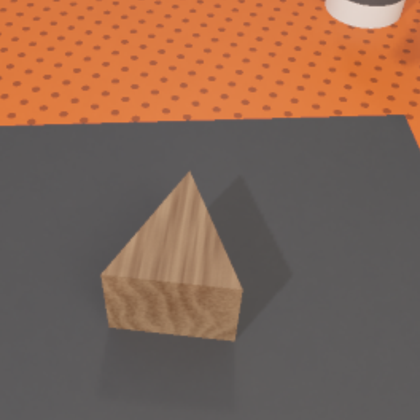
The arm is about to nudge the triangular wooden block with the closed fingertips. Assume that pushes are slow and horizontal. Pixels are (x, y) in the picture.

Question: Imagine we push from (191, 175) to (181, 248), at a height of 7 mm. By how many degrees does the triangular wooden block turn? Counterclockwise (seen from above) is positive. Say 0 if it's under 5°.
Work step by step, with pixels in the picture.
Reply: In the picture, it goes mostly down.
The center of mass is at (177, 269). Projected to the push's height, it's at (177, 285).
The push's line passes through the center of mass.
Pushing down, through the center of mass, slides it with almost no turn.
Answer: 0
